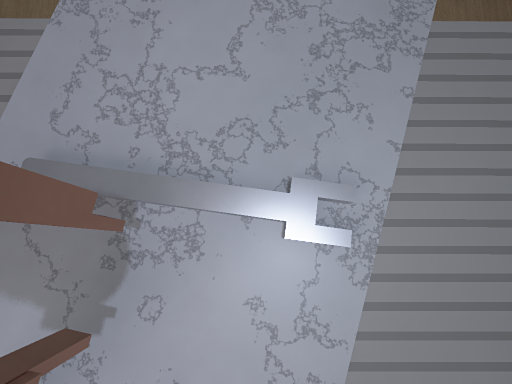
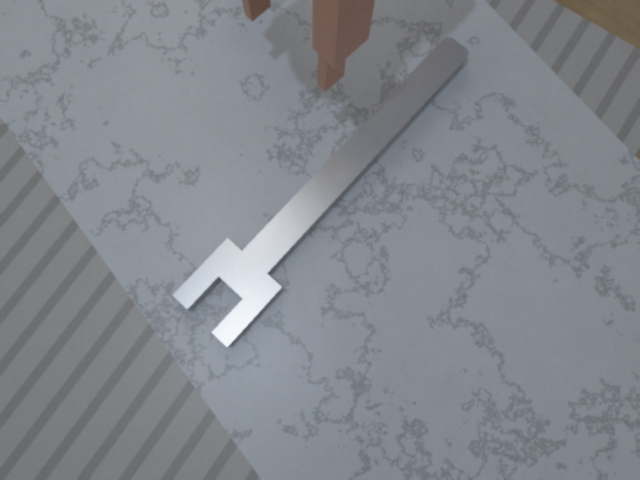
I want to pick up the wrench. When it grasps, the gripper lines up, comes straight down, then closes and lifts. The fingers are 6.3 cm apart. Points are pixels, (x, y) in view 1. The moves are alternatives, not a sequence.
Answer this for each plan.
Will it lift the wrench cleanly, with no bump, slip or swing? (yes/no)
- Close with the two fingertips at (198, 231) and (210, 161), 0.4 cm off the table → yes
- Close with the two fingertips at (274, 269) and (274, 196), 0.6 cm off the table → no
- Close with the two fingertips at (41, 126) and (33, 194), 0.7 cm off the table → no
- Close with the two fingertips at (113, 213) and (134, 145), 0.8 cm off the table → no
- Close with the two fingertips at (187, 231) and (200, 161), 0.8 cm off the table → yes
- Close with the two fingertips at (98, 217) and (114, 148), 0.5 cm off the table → no
